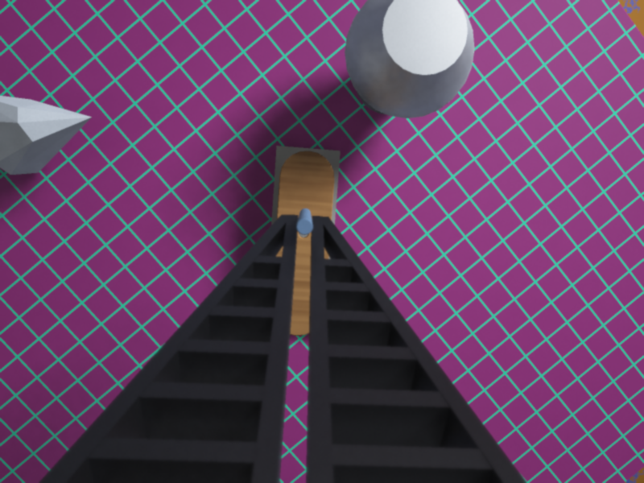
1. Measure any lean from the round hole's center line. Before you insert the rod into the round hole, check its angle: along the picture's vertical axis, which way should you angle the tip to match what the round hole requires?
Down
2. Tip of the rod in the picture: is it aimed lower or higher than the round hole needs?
higher
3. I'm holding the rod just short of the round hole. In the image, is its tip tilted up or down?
Up
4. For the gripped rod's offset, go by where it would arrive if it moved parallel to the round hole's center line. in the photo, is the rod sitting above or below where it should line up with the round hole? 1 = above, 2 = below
1
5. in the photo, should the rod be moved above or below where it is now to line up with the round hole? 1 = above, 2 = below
2
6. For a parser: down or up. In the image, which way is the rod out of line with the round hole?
up
